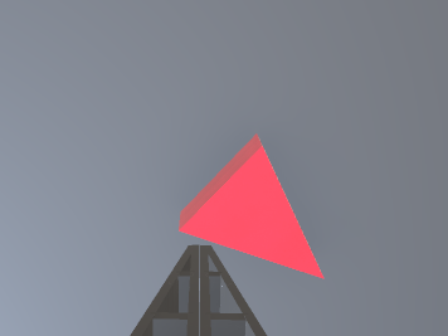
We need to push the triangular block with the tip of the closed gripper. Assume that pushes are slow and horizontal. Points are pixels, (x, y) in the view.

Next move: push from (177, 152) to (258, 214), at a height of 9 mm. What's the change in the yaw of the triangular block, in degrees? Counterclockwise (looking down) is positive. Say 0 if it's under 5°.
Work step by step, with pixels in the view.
In the view, it goes mostly right.
The center of mass is at (253, 211).
The push's line passes through the center of mass.
Pushing right, through the center of mass, slides it with almost no turn.
Answer: 0
